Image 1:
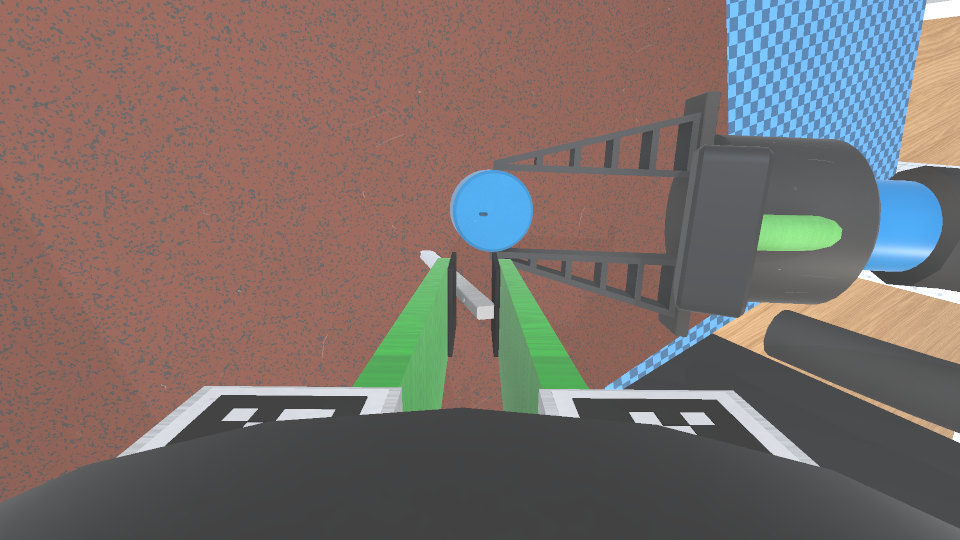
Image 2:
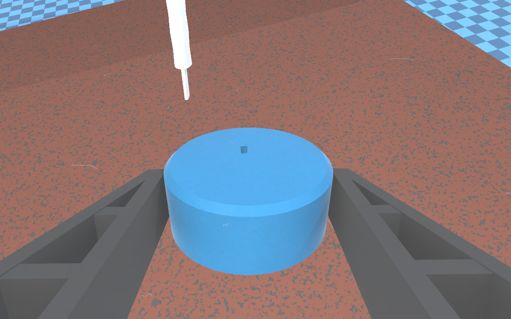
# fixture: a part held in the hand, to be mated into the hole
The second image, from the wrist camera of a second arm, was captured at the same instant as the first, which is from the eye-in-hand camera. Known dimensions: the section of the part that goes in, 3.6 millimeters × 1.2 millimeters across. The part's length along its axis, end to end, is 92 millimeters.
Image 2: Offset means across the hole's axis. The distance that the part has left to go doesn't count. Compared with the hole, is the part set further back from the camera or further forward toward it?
Further back
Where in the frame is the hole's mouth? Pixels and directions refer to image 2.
[243, 149]
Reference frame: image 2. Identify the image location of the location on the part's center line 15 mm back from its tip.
[181, 47]
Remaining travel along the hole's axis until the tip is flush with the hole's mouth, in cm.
0.4 cm
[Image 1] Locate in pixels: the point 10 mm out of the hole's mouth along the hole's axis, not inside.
[487, 216]
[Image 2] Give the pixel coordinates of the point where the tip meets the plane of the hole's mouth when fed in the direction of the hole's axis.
[188, 108]
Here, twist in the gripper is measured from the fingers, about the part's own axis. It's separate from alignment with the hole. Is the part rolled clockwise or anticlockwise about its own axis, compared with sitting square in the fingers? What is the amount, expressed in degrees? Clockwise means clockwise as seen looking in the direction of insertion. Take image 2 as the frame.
Hard to tell from this view: probably between 18° clockwise and 12° anticlockwise. I'd look again from closer, or from another side.
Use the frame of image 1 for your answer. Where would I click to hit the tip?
[424, 251]
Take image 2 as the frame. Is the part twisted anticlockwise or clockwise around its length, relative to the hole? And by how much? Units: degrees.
Unclear from this view: somewhere between 4° clockwise and 26° anticlockwise. A closer look or another angle would help.
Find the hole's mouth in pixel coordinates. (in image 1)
[483, 214]
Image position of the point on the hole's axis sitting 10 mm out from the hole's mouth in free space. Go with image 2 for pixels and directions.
[243, 108]
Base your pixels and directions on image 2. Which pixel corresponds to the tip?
[187, 97]
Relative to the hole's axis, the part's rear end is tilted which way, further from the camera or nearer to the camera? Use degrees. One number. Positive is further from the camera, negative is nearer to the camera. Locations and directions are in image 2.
-8
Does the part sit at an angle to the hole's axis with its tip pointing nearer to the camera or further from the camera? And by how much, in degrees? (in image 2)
8° further
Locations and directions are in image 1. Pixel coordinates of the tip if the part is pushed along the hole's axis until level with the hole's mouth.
[423, 250]
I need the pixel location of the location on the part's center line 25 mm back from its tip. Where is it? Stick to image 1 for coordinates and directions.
[435, 262]
